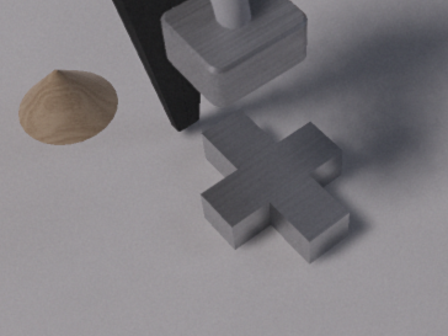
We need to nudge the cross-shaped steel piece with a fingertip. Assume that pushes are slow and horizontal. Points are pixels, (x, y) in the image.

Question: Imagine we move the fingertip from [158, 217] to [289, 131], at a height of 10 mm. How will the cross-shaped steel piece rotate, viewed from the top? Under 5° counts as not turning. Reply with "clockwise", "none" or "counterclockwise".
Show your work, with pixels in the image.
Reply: In the image, it goes mostly right.
The center of mass is at [273, 184].
The push's line passes above the center of mass.
Pushing right, above the center of mass, turns it clockwise.
Answer: clockwise
